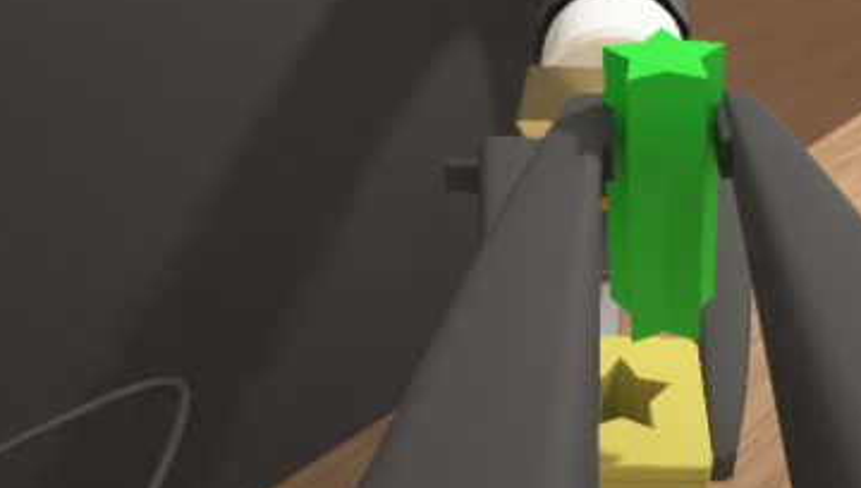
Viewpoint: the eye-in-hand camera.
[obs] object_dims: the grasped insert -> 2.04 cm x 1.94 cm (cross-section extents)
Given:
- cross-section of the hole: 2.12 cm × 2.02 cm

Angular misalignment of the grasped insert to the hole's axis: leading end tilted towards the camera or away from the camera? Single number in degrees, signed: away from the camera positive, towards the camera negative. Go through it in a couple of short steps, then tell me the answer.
If it were straight, the grasped insert would be seen about 51° from end-on
It's seen about 46° from end-on
Its rear end leans 51 - 46 = 5° towards the camera, so its leading end points away from the camera
Answer: 5

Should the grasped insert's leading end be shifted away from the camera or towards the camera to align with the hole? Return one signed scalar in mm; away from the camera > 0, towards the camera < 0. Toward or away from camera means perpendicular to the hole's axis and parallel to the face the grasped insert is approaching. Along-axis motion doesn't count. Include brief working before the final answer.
Leading end at (662, 309), hole at (621, 394)
Gap along the axis ≈ 23.7 mm
Pushed straight in, it lands at (653, 402)
Its miss has a component of 5.2 px towards the camera
Scale that way ≈ 3.67 px/mm
Offset = 5.2 / 3.67 = 1.4 mm
Answer: 1.4

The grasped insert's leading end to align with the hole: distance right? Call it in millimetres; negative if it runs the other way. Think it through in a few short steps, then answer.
Leading end at (662, 309), hole at (621, 394)
Gap along the axis ≈ 23.7 mm
Pushed straight in, it lands at (653, 402)
Its miss has a component of 33.2 px right
Scale that way ≈ 4.87 px/mm
Offset = 33.2 / 4.87 = 6.8 mm
Answer: -6.8

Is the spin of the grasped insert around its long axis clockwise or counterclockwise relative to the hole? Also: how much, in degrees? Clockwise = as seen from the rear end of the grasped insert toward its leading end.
0°

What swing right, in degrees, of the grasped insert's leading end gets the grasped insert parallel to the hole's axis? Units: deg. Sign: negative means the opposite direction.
-4

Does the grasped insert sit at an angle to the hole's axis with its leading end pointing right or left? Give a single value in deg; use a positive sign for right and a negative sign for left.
4
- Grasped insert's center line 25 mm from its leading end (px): (663, 204)
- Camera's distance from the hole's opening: 18.8 cm
